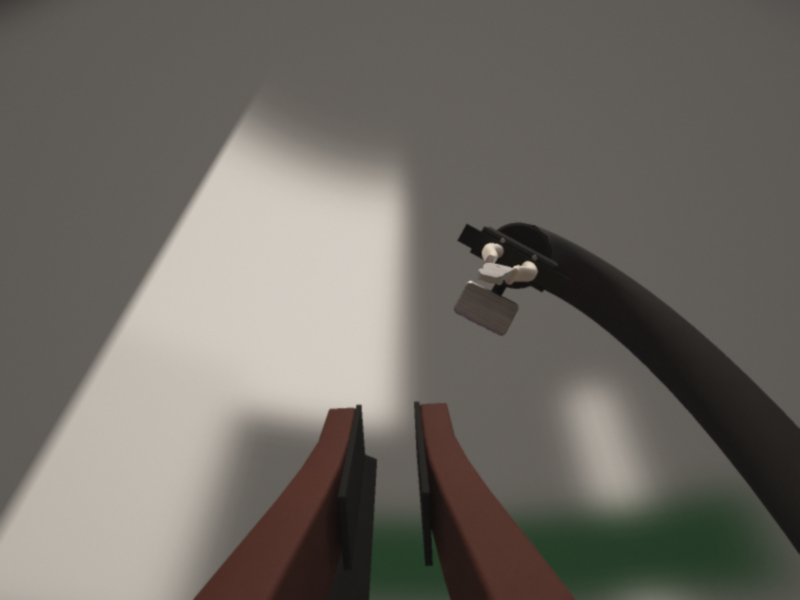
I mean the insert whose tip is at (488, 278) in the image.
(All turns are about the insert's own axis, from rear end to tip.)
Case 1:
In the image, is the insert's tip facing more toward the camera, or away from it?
Toward
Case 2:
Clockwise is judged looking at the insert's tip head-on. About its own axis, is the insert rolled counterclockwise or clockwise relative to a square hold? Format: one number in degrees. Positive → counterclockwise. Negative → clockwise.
16
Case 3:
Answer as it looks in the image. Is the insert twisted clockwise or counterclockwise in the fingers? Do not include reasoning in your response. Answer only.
Counterclockwise
